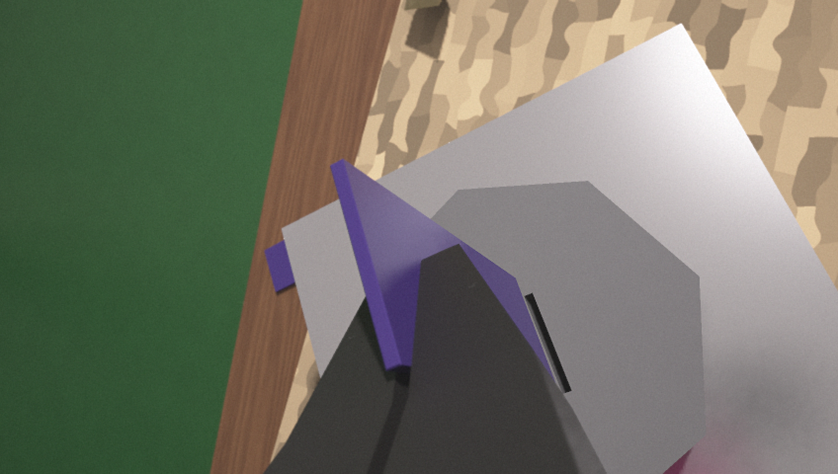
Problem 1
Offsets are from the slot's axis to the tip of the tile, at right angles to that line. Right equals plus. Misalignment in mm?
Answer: 1.2 mm
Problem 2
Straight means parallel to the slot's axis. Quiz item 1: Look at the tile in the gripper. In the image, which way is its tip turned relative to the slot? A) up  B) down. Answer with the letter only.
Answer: B
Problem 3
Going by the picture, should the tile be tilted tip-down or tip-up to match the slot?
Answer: tip-up
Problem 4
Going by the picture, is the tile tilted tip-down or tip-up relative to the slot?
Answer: tip-down
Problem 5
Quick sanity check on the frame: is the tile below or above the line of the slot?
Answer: Above
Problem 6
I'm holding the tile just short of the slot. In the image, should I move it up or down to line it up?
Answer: down
